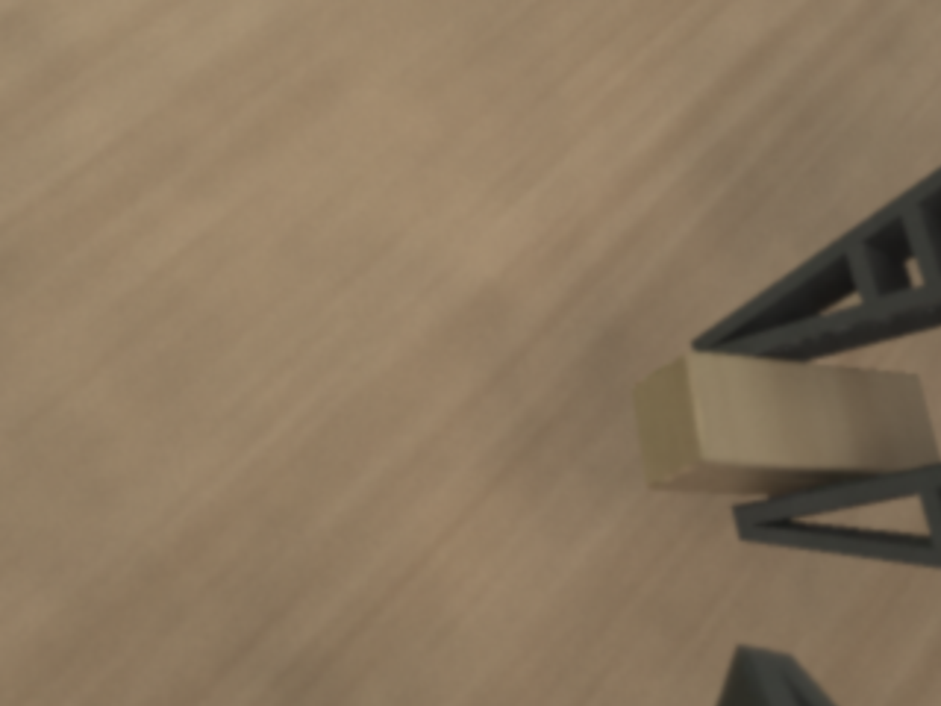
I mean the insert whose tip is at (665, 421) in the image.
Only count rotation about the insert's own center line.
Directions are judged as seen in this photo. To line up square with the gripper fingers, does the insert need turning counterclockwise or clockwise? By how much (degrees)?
6° clockwise
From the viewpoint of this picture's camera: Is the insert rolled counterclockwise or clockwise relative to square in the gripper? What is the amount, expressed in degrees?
6° counterclockwise
